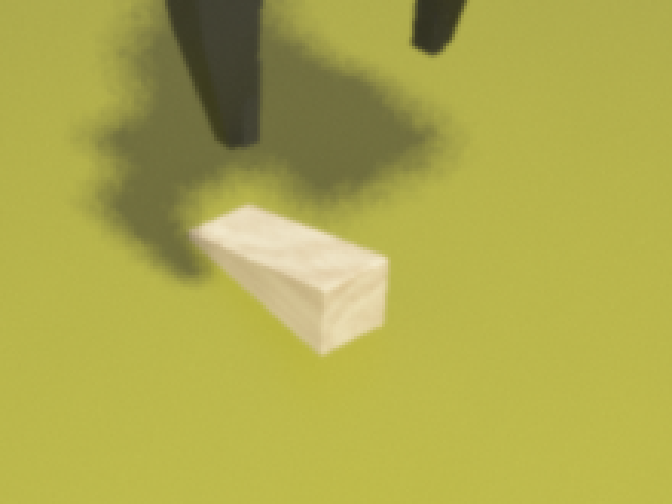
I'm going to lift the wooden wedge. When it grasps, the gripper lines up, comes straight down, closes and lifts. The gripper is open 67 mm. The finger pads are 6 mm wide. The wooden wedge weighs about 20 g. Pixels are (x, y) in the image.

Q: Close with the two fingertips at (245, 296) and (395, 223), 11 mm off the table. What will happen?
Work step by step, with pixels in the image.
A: Way in: clear.
The fingers overlap it by 9 mm from their tips.
Width at the pads: 27 mm
Once gripped, the pads press on it head-on.
Weight: about 20 g
Center of mass: (301, 273), 1 mm horizontally from the middle of where it's gripped
The pads can hold that.
Answer: It's held firmly, and lifts cleanly.
